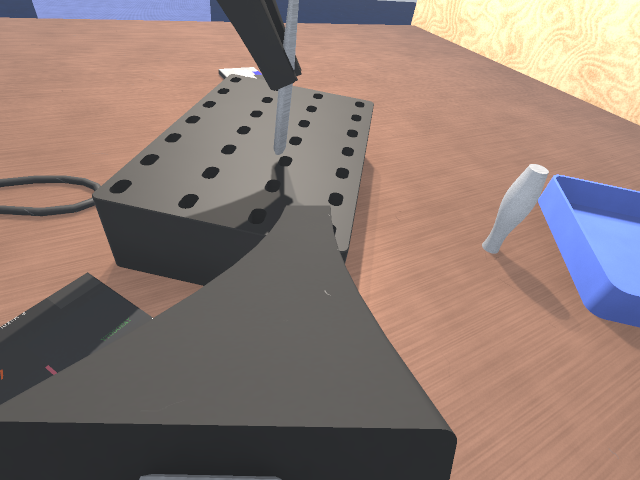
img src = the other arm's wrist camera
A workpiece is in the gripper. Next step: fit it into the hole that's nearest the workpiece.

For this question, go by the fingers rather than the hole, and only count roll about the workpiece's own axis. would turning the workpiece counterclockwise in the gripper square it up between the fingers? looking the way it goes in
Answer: yes
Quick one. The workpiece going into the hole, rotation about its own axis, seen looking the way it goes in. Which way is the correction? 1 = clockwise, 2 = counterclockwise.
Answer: 2
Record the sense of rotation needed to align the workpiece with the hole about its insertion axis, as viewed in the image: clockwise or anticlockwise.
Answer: anticlockwise
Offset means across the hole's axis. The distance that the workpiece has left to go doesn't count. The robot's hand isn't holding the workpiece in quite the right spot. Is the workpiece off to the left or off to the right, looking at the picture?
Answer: It's off to the left.
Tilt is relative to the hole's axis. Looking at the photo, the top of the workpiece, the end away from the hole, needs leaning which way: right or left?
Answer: left
